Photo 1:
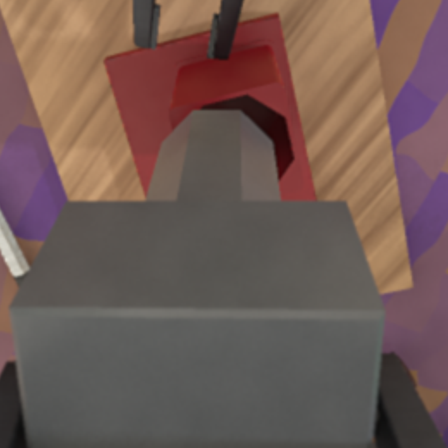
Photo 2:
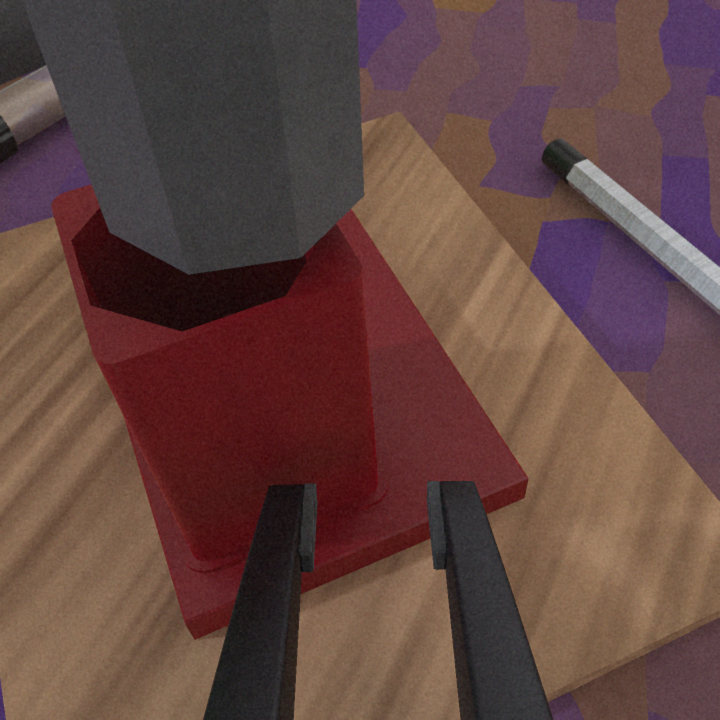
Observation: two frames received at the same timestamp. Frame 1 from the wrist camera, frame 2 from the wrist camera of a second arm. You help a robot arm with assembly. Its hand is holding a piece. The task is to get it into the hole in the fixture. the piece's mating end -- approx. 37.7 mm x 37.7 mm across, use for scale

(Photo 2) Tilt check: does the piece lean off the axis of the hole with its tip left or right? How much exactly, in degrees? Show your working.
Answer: Tip at (234, 180)
20 mm back along its center line: (210, 61)
If it were straight, that would be at (208, 60)
The difference has a component of 2.5 px right
At about 7.5 px/mm, that's 2.5 / 7.5 = 0.3 mm
Its rear end leans asin(0.3 / 20) = 1° that way, so its tip points left
Final answer: left, 1 degree
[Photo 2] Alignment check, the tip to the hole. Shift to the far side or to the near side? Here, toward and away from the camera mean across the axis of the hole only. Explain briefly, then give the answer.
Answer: Photo 2: tip at (234, 180), hole at (198, 233)
Photo 1: tip at (217, 163), hole at (237, 150)
Let g be the gap along the axis, d the offset away from photo 2's camera, and s the offset to the right in photo 2
s ≈ 7.4 mm
In photo 2 it looks 6.5 mm out along the axis: 0.76 g + 0.65 d - 0.02 s = 6.5
In photo 1 it looks 3.9 mm out along the axis: 0.33 g + 0.94 d + 0.03 s = 3.9
Solving: g = 7.7 mm, d = 1.2 mm
Final answer: near side
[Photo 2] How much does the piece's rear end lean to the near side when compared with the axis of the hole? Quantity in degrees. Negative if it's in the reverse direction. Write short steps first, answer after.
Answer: If it were straight, the piece would be seen about 53° from end-on
It's seen about 52° from end-on
Its rear end leans 53 - 52 = 1° to the near side, so its tip points to the far side
Final answer: 1
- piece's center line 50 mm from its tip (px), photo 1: (213, 221)
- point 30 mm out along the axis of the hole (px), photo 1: (239, 181)
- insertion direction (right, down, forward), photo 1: [0.04, -0.44, 0.90]
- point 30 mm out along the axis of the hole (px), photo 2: (149, 60)
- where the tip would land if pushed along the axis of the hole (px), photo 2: (243, 218)
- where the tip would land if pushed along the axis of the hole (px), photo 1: (217, 156)
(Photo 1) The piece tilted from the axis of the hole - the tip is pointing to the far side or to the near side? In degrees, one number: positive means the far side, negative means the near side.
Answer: 1
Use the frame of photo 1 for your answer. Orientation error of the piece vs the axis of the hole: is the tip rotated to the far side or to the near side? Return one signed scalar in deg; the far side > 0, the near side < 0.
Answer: 1
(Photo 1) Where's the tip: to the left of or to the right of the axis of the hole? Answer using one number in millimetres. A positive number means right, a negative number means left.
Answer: -7.3
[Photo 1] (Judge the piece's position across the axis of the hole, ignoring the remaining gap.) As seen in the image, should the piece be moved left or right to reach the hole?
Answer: Right
